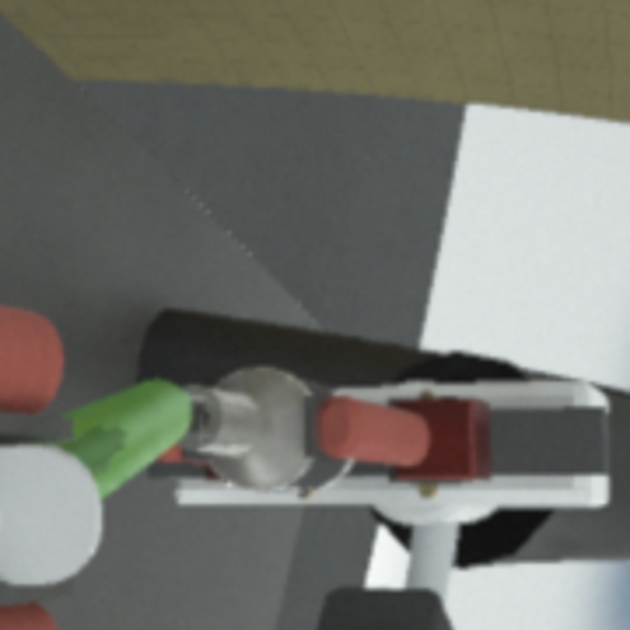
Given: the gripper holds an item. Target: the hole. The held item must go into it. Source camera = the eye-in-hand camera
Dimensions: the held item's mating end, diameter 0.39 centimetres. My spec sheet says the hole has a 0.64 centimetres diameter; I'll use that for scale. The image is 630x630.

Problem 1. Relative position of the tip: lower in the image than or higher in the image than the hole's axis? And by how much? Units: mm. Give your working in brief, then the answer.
Tip at (182, 400), hole at (192, 417)
Gap along the axis ≈ 10.2 mm
Pushed straight in, it lands at (206, 404)
Its miss has a component of 14.8 px toward the top of the picture
Scale that way ≈ 5.75 px/mm
Offset = 14.8 / 5.75 = 2.6 mm
Answer: 2.6 mm higher
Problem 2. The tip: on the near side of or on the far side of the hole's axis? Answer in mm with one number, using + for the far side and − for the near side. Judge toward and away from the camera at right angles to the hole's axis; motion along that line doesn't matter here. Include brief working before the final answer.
Tip at (182, 400), hole at (192, 417)
Gap along the axis ≈ 10.2 mm
Pushed straight in, it lands at (206, 404)
Its miss has a component of 10.6 px to the near side
Scale that way ≈ 5.28 px/mm
Offset = 10.6 / 5.28 = 2.0 mm
Answer: -2.0
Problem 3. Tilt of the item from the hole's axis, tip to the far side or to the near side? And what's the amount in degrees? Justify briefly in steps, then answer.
Tip at (182, 400)
50 mm back along its center line: (112, 439)
If it were straight, that would be at (17, 366)
The difference has a component of 96.6 px to the near side
At about 7.07 px/mm, that's 96.6 / 7.07 = 13.7 mm
Its tail end leans asin(13.7 / 50) = 16° that way, so its tip points to the far side
Answer: 16 degrees to the far side
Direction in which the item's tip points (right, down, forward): [0.20, -0.19, 0.96]
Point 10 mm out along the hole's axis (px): (168, 413)
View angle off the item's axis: 11 degrees
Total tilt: 18 degrees
